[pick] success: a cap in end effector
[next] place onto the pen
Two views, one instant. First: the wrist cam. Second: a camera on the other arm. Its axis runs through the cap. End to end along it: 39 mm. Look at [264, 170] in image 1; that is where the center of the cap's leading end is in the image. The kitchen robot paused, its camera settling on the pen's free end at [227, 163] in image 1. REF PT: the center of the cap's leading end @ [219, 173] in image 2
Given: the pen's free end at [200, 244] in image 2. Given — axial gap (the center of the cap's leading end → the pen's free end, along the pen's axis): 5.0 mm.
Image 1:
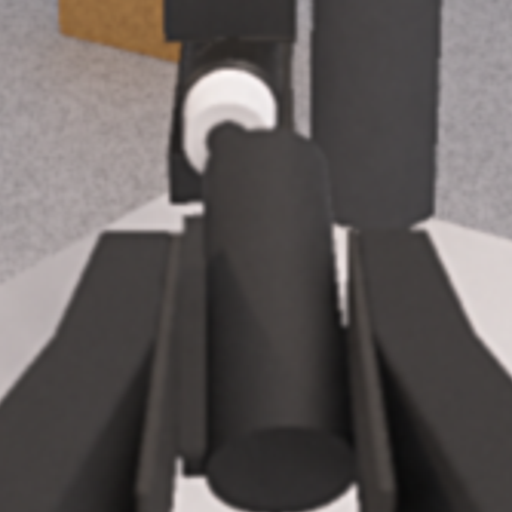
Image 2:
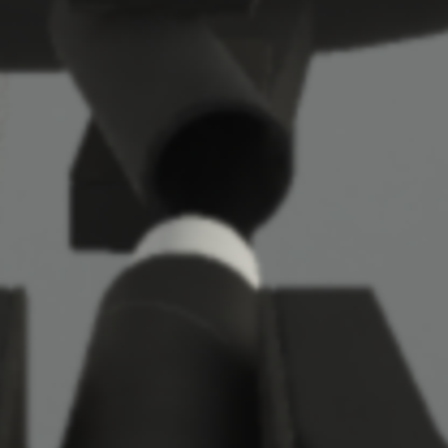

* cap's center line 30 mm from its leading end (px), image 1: [277, 388]

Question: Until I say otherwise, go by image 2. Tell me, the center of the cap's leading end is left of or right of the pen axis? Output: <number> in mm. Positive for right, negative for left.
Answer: 0.6

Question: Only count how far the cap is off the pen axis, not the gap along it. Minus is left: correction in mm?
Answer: -0.6 mm
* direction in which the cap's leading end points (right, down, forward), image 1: [-0.05, -0.57, 0.82]
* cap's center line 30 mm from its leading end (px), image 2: [136, 50]
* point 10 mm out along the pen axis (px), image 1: [224, 200]
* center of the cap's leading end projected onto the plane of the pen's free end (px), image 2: [215, 196]

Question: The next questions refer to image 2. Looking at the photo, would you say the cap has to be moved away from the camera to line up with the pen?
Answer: Yes

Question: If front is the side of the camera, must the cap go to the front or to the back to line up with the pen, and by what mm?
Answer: To the back, 4.8 mm.

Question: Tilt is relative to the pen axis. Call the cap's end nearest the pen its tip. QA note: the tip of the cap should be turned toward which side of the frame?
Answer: Left

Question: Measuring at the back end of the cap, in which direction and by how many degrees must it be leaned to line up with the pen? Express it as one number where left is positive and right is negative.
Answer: -21°
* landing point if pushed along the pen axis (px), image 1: [264, 152]

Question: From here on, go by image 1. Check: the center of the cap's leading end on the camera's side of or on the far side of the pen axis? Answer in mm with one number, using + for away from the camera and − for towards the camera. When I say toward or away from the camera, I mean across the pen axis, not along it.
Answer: -1.5
